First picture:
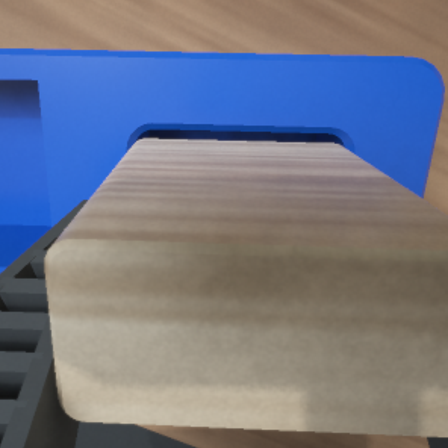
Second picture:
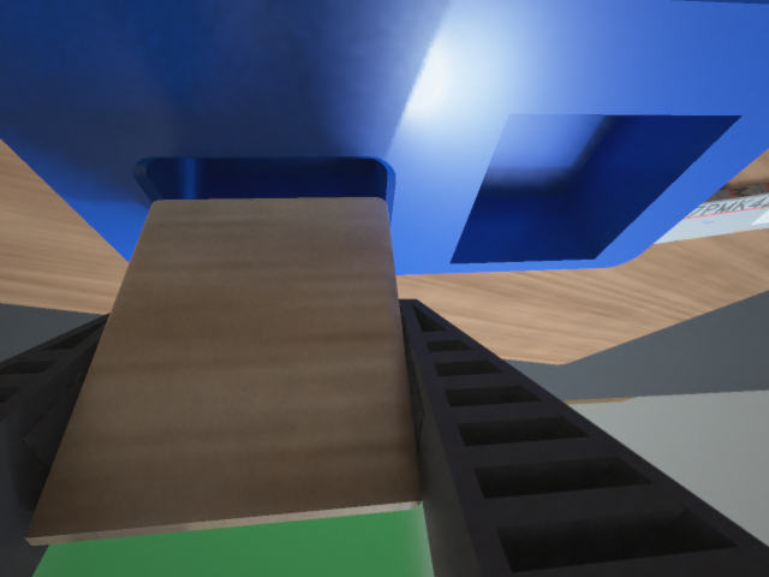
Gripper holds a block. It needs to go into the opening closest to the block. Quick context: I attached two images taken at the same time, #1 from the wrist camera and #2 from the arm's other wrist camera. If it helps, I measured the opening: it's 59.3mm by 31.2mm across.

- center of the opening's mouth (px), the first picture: [237, 187]
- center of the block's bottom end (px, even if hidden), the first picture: [236, 190]
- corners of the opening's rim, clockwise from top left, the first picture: [133, 129], [350, 135], [335, 240], [135, 234]
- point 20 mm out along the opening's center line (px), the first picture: [244, 211]
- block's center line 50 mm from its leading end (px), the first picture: [259, 290]
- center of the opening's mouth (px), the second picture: [279, 211]
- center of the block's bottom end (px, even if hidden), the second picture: [282, 234]
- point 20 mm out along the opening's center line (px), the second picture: [273, 270]
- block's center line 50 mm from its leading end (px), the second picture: [263, 433]
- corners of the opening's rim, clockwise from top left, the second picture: [133, 164], [390, 163], [382, 244], [192, 249]
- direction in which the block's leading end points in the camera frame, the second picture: [-0.08, -0.86, 0.51]
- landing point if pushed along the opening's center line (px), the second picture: [284, 214]
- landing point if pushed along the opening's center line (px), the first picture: [234, 183]
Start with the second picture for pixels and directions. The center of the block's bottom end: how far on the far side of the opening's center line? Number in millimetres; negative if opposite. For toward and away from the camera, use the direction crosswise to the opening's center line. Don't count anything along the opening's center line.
0.8
